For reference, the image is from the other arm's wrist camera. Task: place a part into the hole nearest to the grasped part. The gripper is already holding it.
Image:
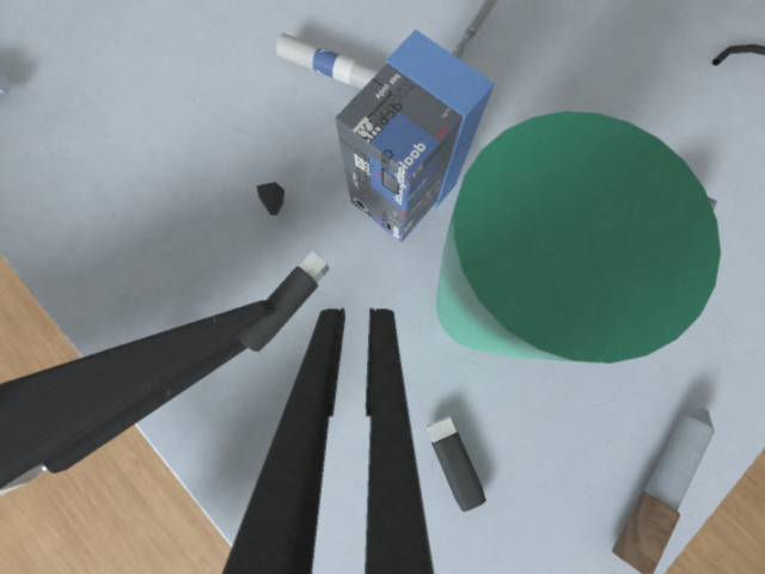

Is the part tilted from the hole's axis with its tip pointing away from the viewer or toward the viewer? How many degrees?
0°
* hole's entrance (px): (390, 183)
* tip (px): (322, 260)
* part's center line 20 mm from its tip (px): (289, 297)
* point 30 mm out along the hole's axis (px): (344, 234)
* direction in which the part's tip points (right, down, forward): [0.64, -0.75, 0.16]
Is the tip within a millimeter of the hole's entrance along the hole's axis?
no
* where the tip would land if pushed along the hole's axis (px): (390, 183)
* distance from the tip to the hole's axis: 0 mm
